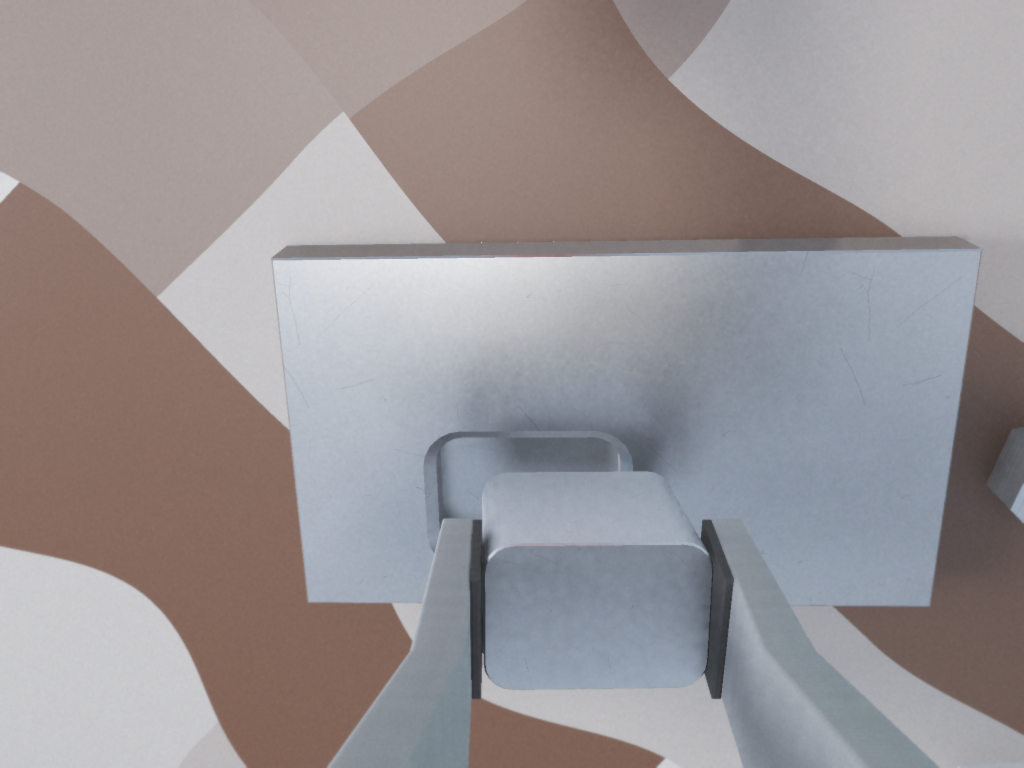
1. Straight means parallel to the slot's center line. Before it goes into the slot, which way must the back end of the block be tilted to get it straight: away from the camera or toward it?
The back end must be tilted 6° away from the camera.
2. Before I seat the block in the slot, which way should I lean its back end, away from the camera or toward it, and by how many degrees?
Away from the camera, by 6 degrees.
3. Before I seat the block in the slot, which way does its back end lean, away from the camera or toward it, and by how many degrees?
Toward the camera, by 6 degrees.
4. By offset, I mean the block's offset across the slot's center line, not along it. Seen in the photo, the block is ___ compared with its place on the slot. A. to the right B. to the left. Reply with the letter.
A
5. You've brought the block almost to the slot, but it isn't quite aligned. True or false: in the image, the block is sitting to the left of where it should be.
False
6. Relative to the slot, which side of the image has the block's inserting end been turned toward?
Left
